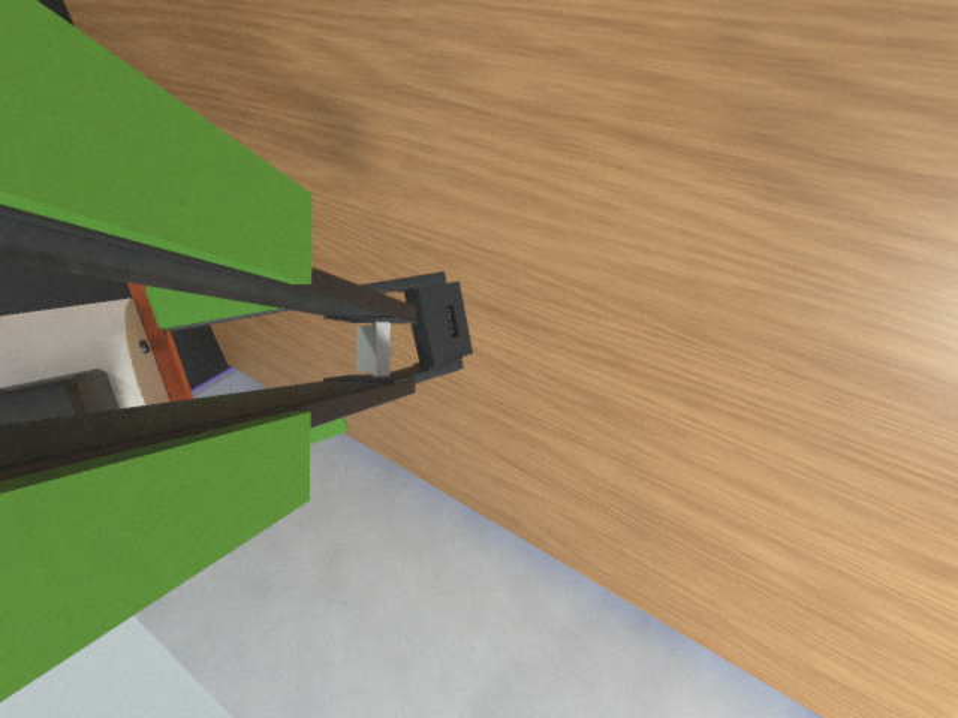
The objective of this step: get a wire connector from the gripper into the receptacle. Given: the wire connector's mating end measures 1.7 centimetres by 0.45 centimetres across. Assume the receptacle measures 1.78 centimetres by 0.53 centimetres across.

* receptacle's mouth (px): (452, 321)
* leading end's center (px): (362, 349)
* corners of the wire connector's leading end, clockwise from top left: (356, 326), (368, 326), (367, 371), (356, 371)
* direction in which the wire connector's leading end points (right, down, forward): [-0.65, -0.02, 0.76]
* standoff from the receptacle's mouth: 28.2 mm
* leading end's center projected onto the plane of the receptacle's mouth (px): (338, 347)
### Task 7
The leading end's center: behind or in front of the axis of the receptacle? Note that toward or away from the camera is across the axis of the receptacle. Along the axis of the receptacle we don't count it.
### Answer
in front
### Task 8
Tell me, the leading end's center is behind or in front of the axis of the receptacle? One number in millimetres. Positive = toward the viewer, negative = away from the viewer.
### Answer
+61.2
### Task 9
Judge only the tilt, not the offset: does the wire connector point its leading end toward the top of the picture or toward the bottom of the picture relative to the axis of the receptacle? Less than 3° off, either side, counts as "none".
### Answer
none
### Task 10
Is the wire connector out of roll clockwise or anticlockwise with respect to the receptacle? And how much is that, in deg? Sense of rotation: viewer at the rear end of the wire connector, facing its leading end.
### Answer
15° clockwise
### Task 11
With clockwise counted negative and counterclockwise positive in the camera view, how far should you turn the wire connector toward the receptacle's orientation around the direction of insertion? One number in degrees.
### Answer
+15°
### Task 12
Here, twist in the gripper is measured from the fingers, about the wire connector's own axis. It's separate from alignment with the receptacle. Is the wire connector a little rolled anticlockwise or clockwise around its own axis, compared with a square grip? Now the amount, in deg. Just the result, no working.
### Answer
0°
